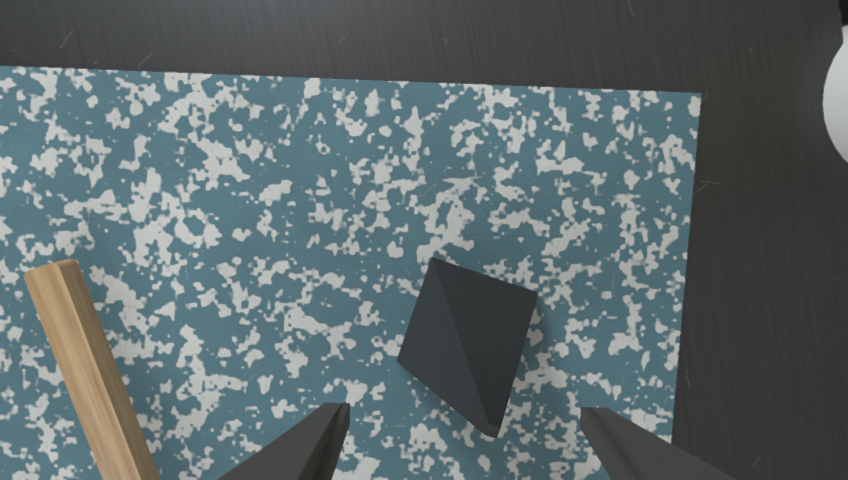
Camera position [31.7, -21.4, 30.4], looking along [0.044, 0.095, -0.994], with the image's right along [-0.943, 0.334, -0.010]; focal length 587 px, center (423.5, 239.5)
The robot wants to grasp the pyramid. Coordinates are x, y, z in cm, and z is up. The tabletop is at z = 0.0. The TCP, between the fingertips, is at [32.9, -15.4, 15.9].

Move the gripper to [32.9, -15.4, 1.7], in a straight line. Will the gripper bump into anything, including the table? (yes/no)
yes

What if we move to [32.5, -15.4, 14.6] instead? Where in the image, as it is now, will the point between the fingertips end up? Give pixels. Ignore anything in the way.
[474, 392]

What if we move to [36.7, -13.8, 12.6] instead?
[362, 456]

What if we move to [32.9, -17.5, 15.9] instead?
[437, 338]
